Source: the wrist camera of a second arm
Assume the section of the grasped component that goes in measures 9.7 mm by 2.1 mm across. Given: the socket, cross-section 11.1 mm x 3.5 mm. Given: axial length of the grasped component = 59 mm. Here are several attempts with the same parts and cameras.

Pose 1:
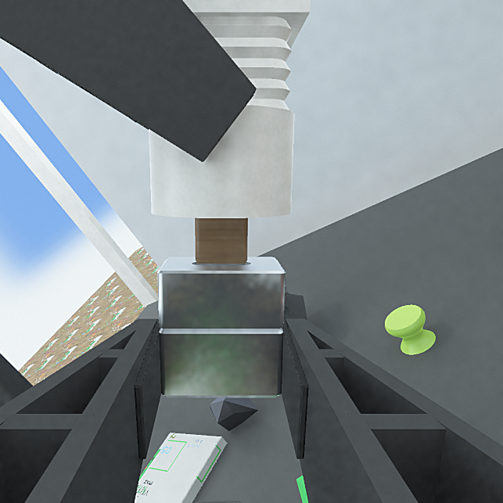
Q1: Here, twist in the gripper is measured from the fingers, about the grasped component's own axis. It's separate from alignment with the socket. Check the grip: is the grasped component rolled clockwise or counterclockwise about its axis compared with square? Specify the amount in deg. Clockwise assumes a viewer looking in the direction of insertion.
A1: 0.0 deg

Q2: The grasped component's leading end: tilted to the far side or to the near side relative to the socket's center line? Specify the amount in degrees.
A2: 0.0 deg

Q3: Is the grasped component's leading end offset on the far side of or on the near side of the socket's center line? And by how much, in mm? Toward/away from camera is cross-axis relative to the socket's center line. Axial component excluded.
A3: 0.0 mm

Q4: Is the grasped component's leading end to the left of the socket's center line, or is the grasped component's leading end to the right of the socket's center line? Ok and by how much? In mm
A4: 0.0 mm

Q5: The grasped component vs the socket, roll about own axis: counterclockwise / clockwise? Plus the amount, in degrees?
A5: 0.0 deg
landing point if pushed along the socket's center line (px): [221, 263]

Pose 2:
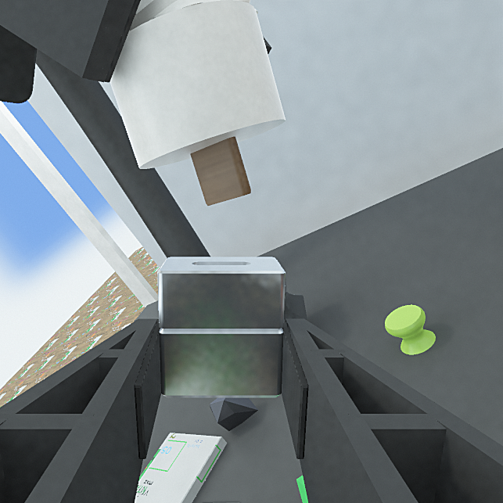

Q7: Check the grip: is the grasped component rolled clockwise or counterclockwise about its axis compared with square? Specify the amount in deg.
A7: clockwise, 2.2 deg

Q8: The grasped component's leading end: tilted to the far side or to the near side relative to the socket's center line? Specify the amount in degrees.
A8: near side, 0.8 deg

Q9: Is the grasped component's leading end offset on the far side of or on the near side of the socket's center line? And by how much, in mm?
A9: near side, 5.1 mm

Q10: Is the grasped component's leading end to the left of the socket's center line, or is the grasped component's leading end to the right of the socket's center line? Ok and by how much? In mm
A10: right, 1.3 mm

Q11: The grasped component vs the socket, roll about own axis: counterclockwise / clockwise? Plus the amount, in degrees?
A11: clockwise, 39.5 deg
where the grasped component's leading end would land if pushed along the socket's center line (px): [228, 268]

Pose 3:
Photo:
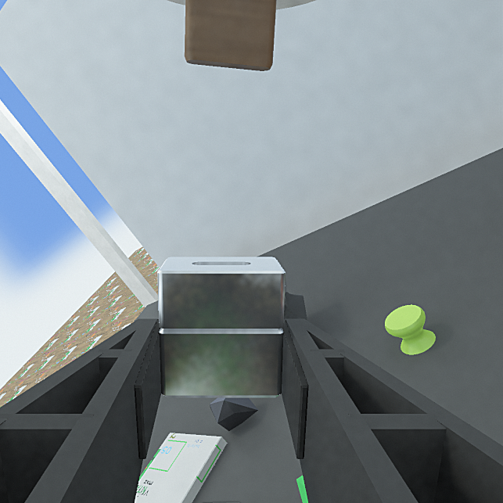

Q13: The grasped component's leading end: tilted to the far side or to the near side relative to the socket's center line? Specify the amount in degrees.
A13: 0.0 deg

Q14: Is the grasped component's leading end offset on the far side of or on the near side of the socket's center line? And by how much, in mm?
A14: near side, 30.6 mm

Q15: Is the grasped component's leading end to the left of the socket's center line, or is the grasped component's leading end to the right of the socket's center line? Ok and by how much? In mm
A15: right, 1.0 mm

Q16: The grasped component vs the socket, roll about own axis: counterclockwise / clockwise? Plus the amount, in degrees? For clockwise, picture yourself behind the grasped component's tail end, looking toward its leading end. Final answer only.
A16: counterclockwise, 13.3 deg
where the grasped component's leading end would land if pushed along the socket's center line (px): [228, 309]

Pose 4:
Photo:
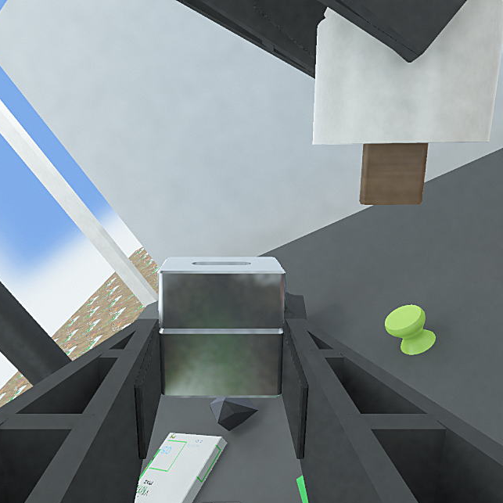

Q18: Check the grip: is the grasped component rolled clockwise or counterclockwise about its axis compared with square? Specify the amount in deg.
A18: 0.0 deg

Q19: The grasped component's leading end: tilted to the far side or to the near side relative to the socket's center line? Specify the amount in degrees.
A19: far side, 3.4 deg

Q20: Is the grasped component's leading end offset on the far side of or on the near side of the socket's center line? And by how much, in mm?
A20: near side, 5.2 mm

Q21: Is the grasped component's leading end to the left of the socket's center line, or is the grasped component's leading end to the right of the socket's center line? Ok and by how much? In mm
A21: right, 28.2 mm

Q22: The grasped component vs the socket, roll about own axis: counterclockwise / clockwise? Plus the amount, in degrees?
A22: clockwise, 4.3 deg
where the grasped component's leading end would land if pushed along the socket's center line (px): [384, 274]

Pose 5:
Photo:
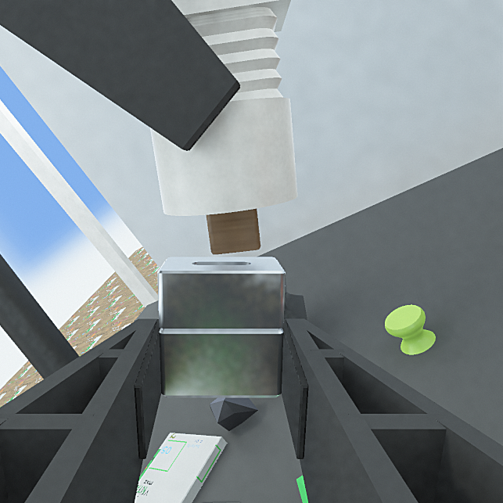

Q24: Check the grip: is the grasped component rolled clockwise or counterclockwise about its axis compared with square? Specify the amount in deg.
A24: counterclockwise, 6.1 deg

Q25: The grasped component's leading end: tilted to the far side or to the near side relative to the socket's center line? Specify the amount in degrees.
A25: far side, 3.4 deg

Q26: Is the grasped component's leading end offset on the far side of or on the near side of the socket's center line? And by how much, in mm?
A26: far side, 3.7 mm

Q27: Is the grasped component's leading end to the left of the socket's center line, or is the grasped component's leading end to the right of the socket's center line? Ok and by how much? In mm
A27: right, 2.8 mm

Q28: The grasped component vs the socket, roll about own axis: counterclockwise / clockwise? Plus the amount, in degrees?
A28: clockwise, 3.0 deg
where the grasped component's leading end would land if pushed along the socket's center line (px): [236, 259]
